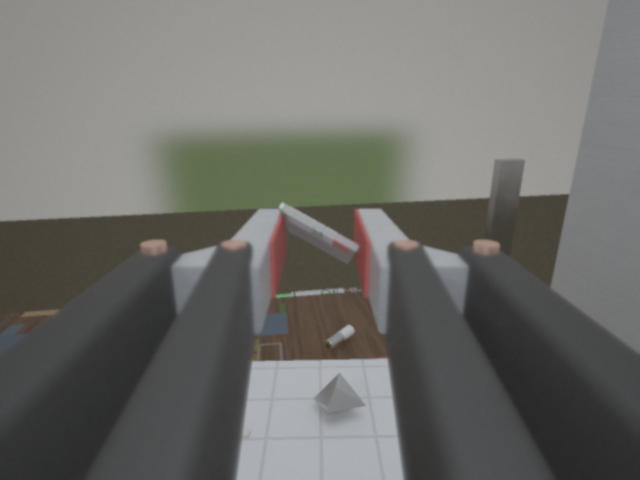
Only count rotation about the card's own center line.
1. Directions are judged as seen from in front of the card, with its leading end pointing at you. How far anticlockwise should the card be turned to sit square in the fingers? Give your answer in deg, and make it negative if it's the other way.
-30
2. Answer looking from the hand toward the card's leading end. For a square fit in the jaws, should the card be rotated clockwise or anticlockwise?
anticlockwise
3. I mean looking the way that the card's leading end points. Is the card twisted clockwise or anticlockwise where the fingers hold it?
clockwise
